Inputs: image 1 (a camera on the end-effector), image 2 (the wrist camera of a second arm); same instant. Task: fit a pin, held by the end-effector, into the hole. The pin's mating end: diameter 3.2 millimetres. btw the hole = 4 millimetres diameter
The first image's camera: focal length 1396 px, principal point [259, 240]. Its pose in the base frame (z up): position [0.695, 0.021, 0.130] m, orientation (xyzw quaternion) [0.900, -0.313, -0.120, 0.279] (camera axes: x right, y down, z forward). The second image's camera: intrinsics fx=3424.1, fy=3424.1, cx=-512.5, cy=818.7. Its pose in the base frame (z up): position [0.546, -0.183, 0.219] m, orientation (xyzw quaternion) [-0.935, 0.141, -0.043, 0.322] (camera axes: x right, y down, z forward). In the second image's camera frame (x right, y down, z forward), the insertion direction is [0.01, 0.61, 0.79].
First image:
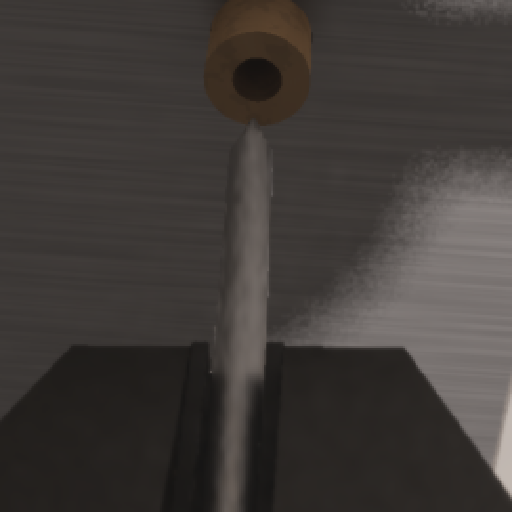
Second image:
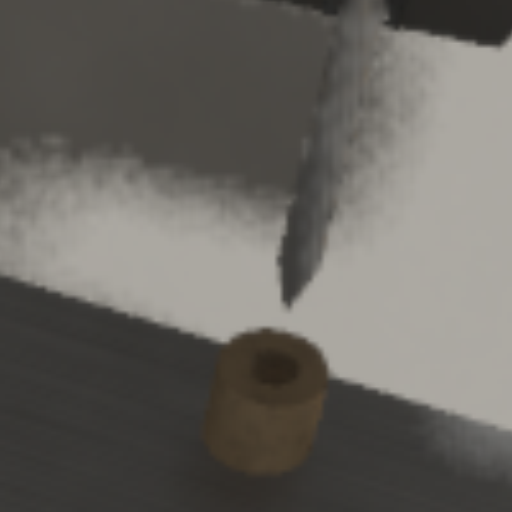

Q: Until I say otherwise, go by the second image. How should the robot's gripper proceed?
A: It's lined up and straight, so push it straight in.
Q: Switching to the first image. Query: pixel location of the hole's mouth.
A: [257, 80]
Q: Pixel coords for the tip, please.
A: [253, 121]
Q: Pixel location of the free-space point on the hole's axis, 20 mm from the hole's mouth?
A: [244, 221]
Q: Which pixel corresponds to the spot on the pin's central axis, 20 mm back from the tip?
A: [243, 283]
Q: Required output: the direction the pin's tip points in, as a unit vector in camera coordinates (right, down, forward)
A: [0.03, -0.60, 0.80]
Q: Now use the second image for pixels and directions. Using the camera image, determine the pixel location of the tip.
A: [287, 308]
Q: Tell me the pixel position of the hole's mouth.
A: [273, 367]
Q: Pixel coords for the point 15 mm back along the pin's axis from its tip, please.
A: [324, 160]
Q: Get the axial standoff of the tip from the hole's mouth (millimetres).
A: 6
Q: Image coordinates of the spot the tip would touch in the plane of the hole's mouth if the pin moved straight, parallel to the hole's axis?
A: [272, 368]
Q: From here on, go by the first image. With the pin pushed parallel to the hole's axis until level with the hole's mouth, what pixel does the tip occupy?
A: [257, 81]
